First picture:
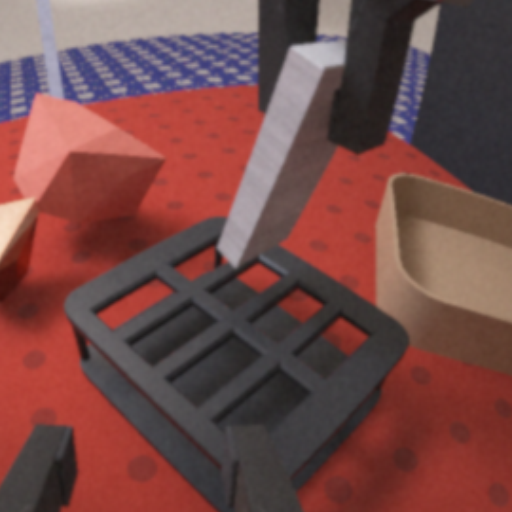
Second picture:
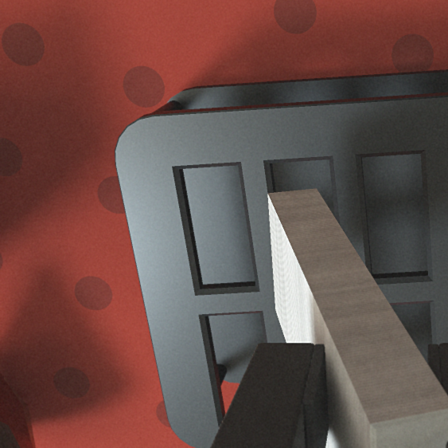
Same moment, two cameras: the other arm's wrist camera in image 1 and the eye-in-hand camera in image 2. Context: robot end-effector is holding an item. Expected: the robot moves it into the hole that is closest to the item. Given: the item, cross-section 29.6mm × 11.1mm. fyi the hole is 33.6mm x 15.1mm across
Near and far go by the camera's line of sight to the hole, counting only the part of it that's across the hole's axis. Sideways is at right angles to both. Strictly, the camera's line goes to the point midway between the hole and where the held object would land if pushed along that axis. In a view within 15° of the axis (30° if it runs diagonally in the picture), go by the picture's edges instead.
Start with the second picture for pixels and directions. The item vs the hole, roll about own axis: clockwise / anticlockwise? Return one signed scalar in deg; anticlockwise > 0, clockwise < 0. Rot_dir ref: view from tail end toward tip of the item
-4
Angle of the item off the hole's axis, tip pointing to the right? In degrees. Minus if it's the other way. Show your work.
Tip at (295, 249)
50 mm back along its center line: (345, 360)
If it were straight, that would be at (253, 359)
The difference has a component of 86.2 px to the right
At about 5.75 px/mm, that's 86.2 / 5.75 = 15.0 mm
Its tail end leans asin(15.0 / 50) = 17° that way, so its tip points to the left
Answer: -17
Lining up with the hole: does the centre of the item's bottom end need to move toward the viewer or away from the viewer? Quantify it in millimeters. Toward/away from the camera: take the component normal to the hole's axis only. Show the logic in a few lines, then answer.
The second picture: tip at (295, 249), hole at (306, 225)
The first picture: tip at (253, 244), hole at (247, 280)
Let g be the gap along the axis, d the offset away from the second picture's camera, and s the offset to the right in the second picture
s ≈ -0.4 mm
In the second picture it looks 6.2 mm out along the axis: 0.37 g + 0.93 d = 6.2
In the first picture it looks 14.9 mm out along the axis: 0.76 g - 0.3 d - 0.58 s = 14.9
Solving: g = 19.0 mm, d = -0.9 mm
Answer: away, 0.9 mm
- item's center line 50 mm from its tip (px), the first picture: (296, 151)
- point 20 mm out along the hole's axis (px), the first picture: (251, 242)
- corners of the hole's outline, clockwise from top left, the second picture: (268, 164), (328, 160), (341, 282), (284, 286)
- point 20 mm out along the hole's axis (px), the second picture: (295, 255)
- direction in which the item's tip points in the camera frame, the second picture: [-0.31, -0.35, 0.88]
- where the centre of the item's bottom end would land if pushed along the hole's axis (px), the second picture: (305, 221)
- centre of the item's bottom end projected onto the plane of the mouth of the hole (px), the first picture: (249, 279)
